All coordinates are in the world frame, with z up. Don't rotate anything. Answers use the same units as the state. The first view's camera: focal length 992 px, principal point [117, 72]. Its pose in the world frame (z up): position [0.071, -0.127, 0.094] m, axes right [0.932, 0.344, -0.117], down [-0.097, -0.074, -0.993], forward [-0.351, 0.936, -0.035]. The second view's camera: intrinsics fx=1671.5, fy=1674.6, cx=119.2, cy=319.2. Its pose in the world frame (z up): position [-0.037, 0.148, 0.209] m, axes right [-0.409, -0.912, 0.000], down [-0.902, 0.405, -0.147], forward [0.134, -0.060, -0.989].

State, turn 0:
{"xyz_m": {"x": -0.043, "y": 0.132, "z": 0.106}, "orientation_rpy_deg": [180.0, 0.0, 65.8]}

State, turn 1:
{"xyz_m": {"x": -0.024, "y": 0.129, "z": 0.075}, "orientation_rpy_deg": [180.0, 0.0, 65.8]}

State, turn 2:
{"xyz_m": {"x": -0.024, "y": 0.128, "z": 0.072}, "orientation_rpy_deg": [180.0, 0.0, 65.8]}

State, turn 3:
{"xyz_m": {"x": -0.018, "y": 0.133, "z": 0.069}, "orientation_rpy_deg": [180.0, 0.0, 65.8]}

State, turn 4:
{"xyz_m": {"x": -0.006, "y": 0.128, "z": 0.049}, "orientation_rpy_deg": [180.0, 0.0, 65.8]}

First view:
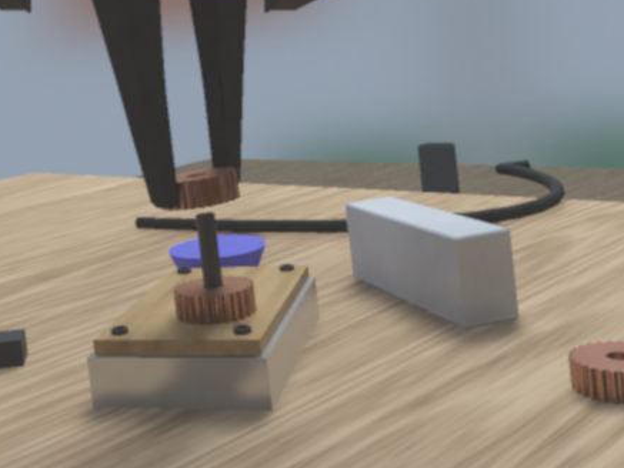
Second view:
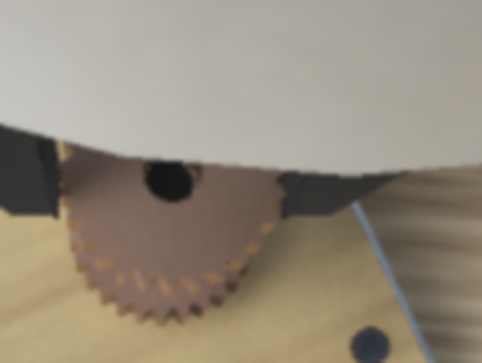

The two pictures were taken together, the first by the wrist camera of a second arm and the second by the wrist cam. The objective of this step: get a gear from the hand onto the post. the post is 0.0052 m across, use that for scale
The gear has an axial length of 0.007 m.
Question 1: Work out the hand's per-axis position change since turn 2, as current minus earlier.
{"x": 0.018, "y": 0.000, "z": -0.023}
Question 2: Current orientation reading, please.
[180.0, 0.0, 65.8]
